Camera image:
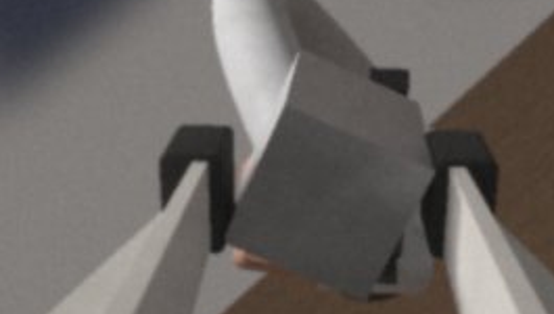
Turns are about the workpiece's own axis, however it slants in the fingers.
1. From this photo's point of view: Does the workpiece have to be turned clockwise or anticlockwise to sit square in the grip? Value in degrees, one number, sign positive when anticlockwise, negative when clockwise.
23
